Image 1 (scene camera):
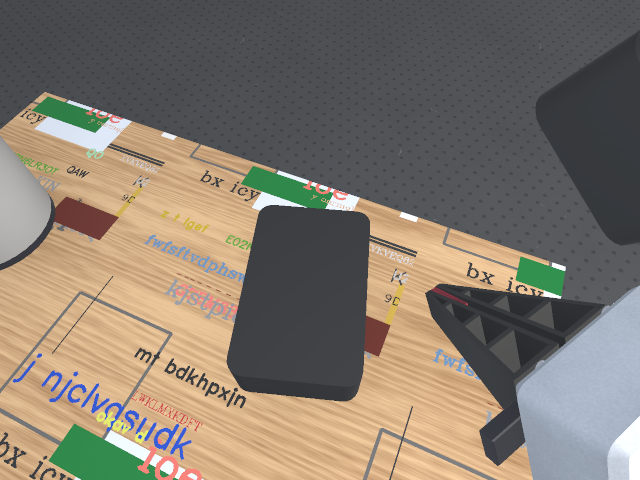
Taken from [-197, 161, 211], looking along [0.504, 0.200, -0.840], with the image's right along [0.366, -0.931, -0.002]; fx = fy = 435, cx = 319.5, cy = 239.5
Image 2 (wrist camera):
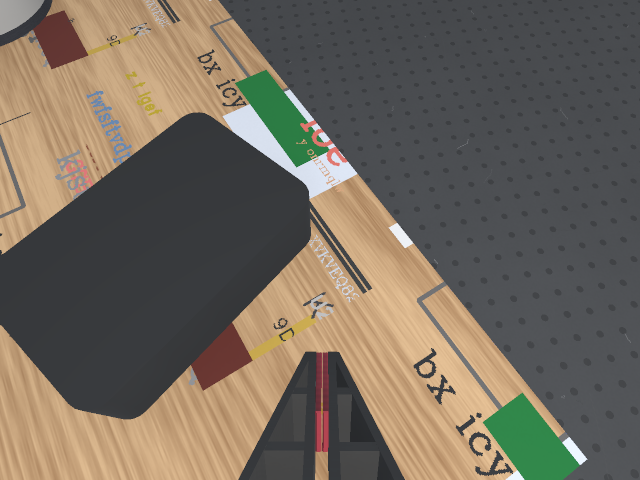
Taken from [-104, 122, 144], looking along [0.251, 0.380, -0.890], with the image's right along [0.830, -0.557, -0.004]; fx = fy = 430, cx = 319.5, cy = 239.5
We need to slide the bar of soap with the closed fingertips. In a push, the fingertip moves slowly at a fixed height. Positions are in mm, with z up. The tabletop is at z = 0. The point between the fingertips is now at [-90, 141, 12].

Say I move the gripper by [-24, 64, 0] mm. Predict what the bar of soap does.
It slides along with almost no turn.

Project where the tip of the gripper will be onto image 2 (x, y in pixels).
[158, 252]

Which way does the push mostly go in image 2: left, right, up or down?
left
